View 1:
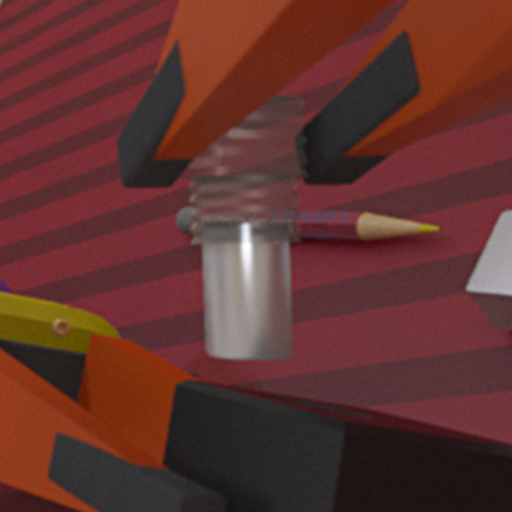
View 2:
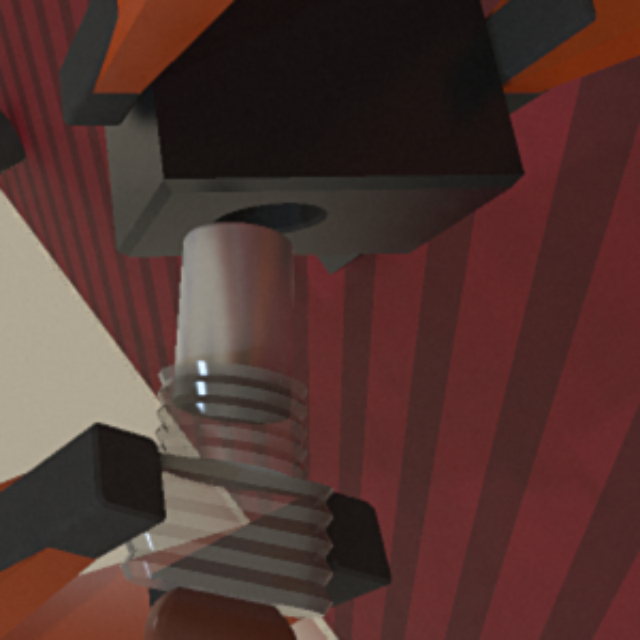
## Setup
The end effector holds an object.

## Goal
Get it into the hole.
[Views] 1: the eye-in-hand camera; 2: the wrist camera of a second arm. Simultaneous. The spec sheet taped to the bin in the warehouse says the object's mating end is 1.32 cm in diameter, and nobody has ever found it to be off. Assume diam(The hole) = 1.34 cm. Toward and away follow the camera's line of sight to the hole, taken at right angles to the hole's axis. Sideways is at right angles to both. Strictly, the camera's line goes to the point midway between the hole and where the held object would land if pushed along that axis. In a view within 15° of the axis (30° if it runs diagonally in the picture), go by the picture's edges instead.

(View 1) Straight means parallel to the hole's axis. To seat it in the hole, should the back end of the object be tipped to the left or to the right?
right
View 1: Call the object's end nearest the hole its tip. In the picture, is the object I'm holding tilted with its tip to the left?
No
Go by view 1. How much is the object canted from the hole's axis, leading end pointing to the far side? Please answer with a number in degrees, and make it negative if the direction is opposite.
6
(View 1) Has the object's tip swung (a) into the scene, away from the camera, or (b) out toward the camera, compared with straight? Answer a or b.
a
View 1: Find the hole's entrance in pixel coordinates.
[320, 406]
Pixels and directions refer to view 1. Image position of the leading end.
[249, 355]
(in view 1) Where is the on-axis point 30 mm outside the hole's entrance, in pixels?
[350, 219]
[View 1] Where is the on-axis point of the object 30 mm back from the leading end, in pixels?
[242, 172]
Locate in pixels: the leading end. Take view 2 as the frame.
[237, 242]
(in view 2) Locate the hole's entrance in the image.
[269, 220]
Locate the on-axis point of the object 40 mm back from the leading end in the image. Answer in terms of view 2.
[223, 575]
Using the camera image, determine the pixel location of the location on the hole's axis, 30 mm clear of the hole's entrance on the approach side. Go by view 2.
[305, 448]
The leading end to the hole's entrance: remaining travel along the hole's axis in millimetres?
5.6 mm
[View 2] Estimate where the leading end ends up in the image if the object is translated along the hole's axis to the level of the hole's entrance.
[232, 200]
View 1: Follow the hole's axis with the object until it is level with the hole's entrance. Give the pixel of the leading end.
[243, 389]
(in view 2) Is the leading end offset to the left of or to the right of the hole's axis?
left
